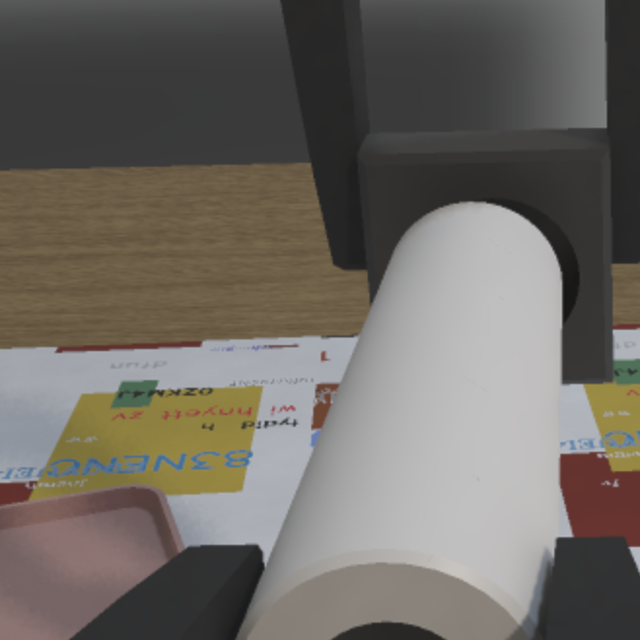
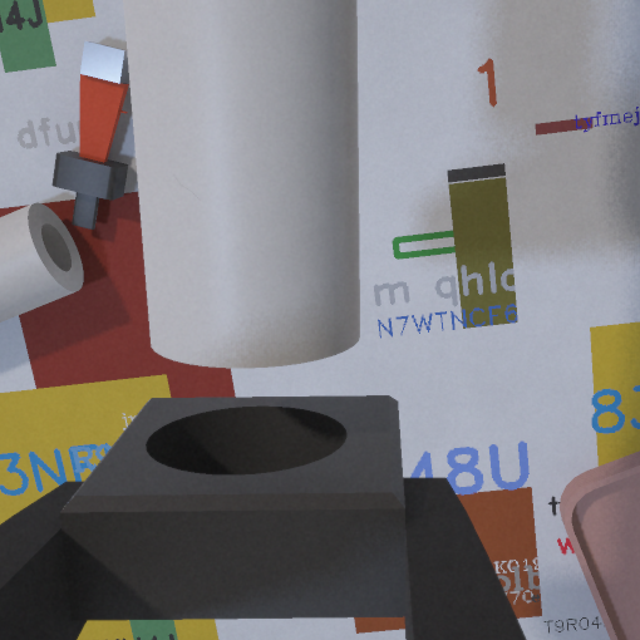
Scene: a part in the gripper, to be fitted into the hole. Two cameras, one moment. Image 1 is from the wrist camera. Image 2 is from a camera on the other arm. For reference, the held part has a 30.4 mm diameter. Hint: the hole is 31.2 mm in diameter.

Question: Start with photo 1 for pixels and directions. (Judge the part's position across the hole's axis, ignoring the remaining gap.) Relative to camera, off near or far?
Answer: Near
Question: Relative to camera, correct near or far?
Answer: Far
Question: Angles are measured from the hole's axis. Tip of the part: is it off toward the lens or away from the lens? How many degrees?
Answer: Away from the lens, 2°
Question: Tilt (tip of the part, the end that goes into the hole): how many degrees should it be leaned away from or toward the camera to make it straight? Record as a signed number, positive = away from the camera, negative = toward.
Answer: -2°
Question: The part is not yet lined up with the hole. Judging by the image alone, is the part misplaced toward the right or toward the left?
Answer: Toward the left
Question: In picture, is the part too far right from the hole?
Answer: No
